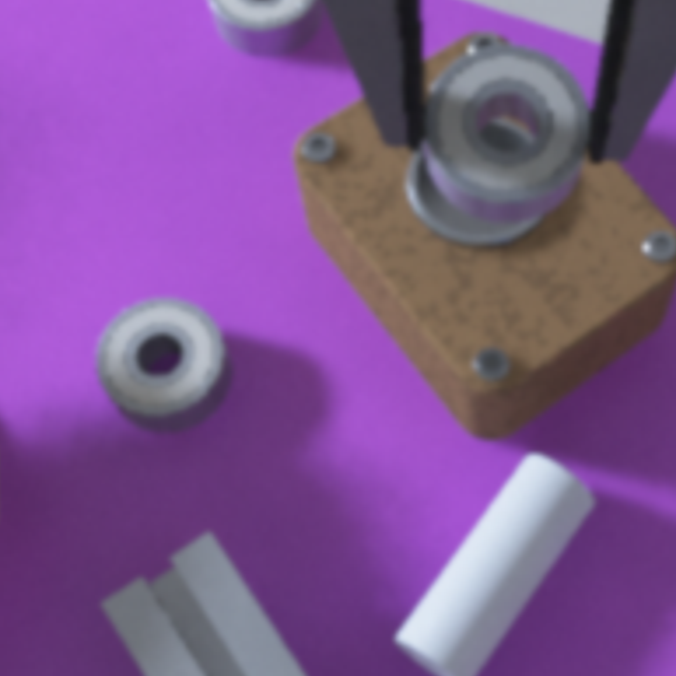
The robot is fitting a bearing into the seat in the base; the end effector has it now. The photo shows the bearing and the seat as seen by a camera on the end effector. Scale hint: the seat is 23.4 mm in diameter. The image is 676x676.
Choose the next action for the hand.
Tilt the bearing's back end 12° to the far side, pivoting on its lower end. Shift the bearing 3.6 mm left and 19.3 mm to the far side. Then slide it straight in.
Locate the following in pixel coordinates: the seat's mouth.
(481,177)
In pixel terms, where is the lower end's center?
(505,146)
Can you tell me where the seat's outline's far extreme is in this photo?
(484,121)
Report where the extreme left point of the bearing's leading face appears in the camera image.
(425,142)
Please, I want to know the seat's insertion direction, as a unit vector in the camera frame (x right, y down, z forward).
[-0.06, 0.41, 0.91]
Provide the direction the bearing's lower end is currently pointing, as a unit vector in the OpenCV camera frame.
[-0.06, 0.21, 0.98]
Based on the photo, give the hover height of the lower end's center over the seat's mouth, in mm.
44.0 mm
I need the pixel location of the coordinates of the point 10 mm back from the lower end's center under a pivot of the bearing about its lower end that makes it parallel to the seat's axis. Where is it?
(507,109)
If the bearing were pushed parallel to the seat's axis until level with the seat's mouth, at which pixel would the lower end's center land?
(497,275)
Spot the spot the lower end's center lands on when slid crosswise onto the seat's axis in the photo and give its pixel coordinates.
(485,33)
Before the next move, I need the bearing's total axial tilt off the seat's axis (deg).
12°
